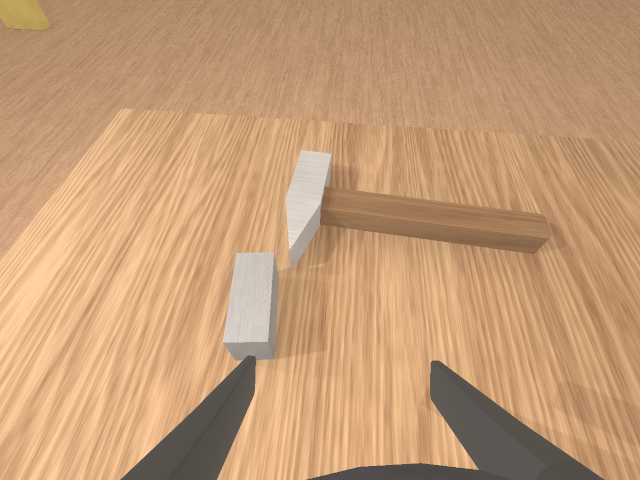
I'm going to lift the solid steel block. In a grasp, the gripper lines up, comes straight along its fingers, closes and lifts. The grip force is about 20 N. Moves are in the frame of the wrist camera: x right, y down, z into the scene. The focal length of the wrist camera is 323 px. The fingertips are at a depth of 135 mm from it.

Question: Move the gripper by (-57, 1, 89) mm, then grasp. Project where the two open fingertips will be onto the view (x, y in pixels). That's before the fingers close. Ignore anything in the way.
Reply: (199, 321) and (304, 324)

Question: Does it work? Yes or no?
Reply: Yes
